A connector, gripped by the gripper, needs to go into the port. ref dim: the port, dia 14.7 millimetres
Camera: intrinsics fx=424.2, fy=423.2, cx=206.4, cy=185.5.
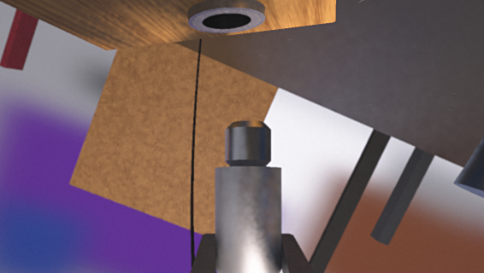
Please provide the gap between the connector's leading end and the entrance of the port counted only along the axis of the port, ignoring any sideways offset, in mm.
30 mm

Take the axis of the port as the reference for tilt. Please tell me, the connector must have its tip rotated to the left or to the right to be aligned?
To the left.

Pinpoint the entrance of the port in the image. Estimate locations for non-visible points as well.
(226, 21)

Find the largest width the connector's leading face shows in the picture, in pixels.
33 px

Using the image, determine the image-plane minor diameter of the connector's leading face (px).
5 px

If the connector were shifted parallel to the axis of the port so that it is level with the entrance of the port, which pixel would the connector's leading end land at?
(244, 24)

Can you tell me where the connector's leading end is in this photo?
(248, 123)

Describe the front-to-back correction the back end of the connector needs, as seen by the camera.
Leaning away from the camera

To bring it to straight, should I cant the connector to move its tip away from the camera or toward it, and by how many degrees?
Tip toward the camera, 4°

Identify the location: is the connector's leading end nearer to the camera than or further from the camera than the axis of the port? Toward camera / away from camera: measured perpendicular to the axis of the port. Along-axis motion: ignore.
further

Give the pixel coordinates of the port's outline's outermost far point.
(227, 28)
